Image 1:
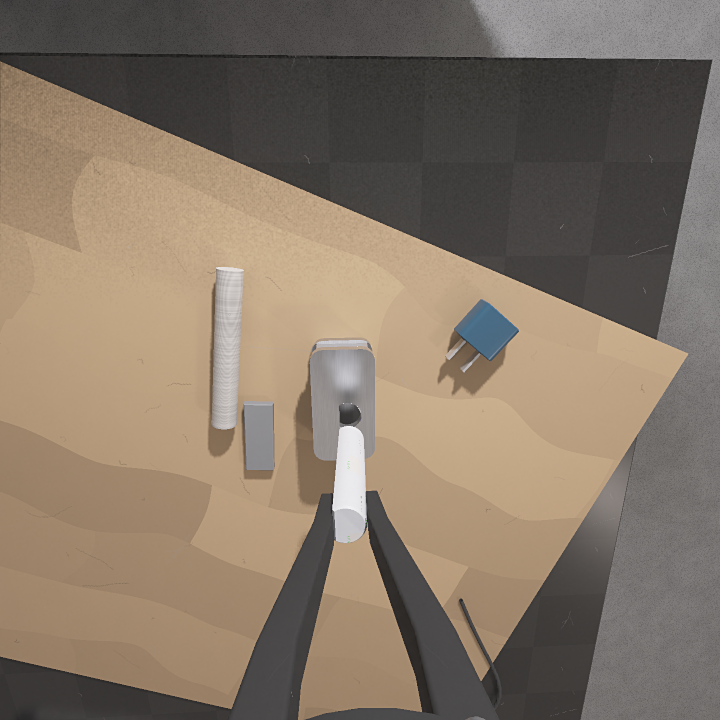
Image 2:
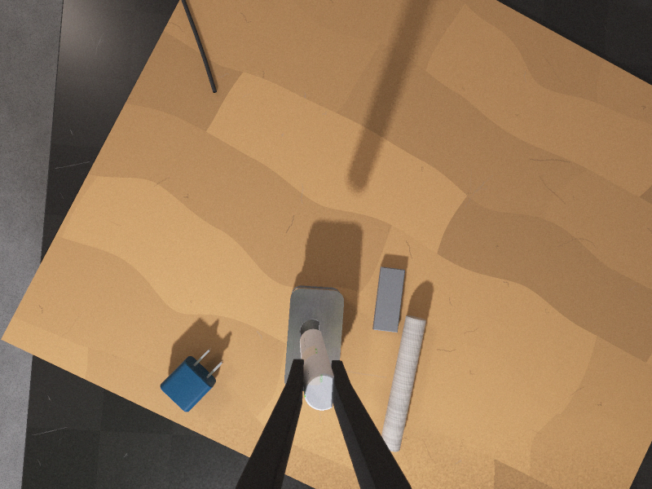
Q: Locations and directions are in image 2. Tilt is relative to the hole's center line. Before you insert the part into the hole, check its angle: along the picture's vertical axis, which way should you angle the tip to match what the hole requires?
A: Down
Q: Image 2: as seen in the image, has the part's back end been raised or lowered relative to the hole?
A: it's been lowered.
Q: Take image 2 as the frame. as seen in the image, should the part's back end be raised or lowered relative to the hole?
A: it should be raised.
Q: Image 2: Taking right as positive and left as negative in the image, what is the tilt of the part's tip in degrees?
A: -2°
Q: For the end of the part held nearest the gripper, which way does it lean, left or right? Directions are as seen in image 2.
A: right
